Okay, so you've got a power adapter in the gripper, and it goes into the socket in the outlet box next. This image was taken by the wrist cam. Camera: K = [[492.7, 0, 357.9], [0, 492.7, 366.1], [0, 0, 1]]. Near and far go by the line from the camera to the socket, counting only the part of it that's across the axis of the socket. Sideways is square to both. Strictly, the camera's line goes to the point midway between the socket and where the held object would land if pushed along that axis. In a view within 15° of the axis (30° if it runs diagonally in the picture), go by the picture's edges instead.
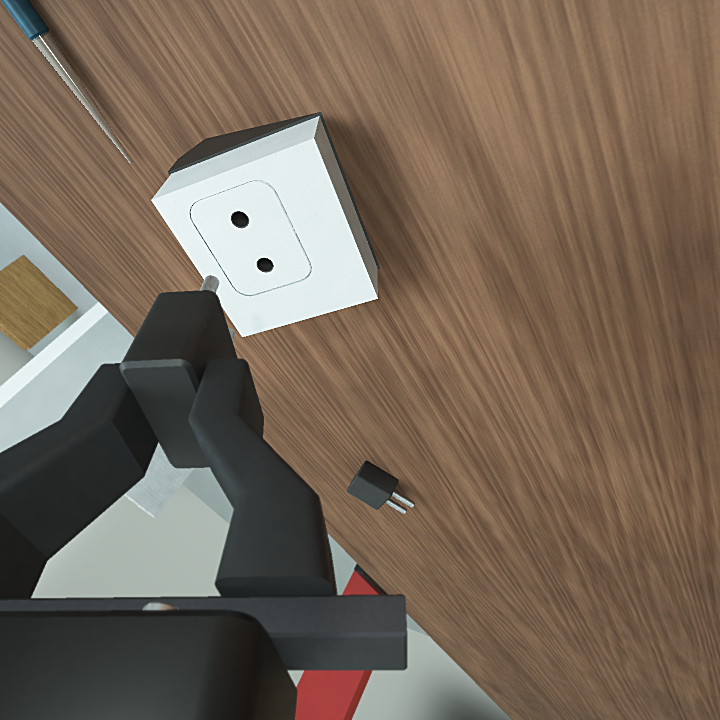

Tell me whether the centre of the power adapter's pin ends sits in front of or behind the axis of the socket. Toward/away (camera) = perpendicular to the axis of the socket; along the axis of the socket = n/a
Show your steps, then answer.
Tip at (220, 307), socket at (253, 243)
Gap along the axis ≈ 37.0 mm
Pushed straight in, it lands at (243, 246)
Its miss has a component of 6.9 px away from the viewer
Scale that way ≈ 2.4 px/mm
Offset = 6.9 / 2.4 = 2.9 mm
Final answer: Behind

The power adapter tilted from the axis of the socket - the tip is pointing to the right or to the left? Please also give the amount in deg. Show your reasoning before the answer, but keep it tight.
Tip at (220, 307)
30 mm back along its center line: (196, 374)
If it were straight, that would be at (194, 375)
The difference has a component of 1.1 px to the right
At about 4.02 px/mm, that's 1.1 / 4.02 = 0.3 mm
Its tail end leans asin(0.3 / 30) = 1° that way, so its tip points to the left
Final answer: 1° left

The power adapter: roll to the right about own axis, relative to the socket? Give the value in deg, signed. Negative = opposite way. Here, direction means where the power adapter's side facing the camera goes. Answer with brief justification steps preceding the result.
Across its tip, its midline runs from (213, 307) to (227, 306)
Matched to the socket, that would run from (214, 309) to (226, 305)
So it's rolled about 16° to the right
Final answer: 16
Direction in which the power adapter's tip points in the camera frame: [0.01, -0.67, 0.74]
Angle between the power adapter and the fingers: 1°
